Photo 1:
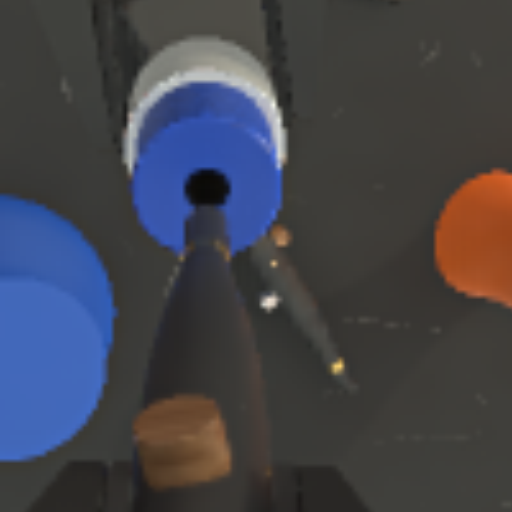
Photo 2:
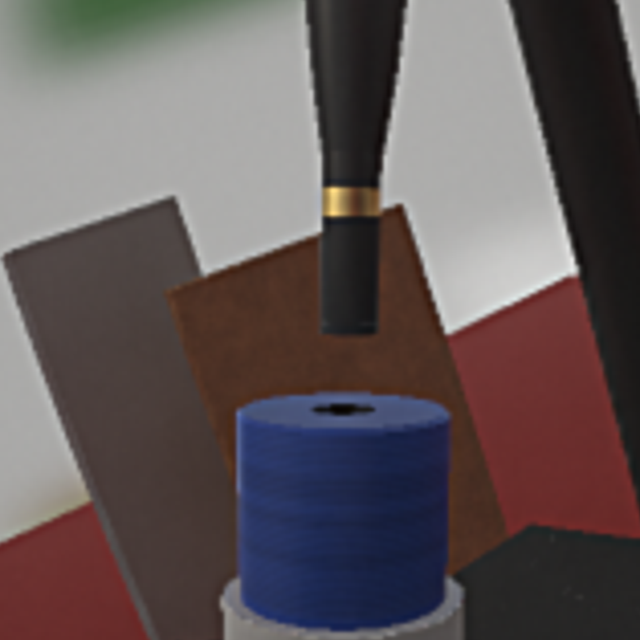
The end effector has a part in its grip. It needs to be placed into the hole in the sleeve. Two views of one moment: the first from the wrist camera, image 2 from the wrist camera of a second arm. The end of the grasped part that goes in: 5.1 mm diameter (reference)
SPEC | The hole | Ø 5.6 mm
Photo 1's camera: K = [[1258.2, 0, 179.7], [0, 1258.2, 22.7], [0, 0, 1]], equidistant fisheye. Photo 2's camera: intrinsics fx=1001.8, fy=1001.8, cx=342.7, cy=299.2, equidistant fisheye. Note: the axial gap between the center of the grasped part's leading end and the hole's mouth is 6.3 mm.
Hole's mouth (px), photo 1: (207, 189)

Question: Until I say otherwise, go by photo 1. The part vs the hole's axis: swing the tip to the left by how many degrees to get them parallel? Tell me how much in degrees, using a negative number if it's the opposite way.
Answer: 1

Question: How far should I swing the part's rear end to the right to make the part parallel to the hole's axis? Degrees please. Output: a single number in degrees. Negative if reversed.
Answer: 1
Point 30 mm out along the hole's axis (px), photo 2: (343, 56)

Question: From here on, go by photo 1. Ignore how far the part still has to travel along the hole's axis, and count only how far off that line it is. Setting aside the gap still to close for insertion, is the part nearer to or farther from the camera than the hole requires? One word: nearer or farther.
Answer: farther

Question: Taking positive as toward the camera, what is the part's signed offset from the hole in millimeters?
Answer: -2.1 mm
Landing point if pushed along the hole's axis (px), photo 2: (348, 405)
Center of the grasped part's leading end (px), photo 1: (206, 225)
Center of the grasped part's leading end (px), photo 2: (348, 333)
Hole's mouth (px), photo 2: (343, 409)
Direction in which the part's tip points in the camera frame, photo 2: [-0.02, 1.00, 0.06]
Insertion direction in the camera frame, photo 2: [0.00, 1.00, 0.06]
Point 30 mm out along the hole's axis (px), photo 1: (212, 293)
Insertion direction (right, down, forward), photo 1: [0.00, -0.22, 0.98]

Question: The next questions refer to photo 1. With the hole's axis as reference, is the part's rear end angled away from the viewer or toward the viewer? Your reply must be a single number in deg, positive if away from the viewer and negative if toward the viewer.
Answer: 0
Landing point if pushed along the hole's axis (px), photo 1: (205, 205)
